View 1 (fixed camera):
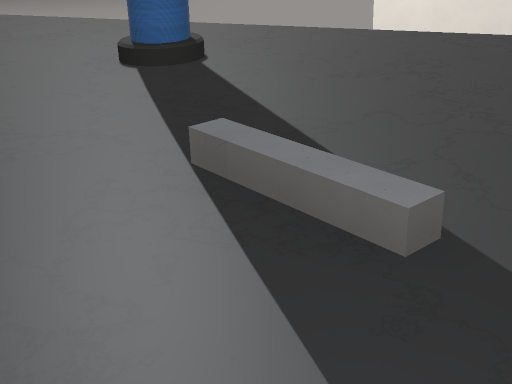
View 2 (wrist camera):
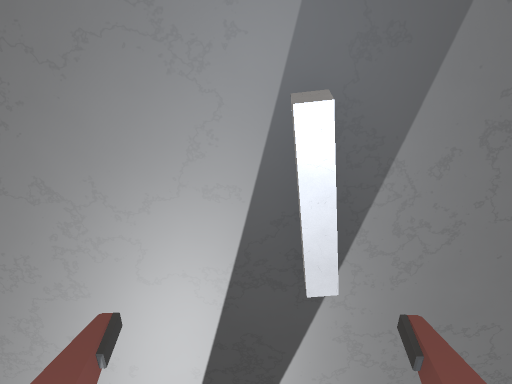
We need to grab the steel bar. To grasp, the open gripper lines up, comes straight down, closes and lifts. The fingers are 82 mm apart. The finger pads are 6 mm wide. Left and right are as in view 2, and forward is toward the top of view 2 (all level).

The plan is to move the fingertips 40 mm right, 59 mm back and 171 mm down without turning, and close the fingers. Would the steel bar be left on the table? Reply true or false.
false

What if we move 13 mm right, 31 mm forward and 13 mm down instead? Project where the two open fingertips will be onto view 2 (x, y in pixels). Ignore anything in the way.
(162, 207) and (446, 208)

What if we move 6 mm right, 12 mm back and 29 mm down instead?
(166, 282) and (386, 283)

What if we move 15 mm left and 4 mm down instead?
(76, 308) and (345, 310)

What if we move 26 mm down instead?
(143, 262) and (376, 264)

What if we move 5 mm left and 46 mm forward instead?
(71, 182) and (408, 183)

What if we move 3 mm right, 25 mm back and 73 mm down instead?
(180, 240) and (351, 241)
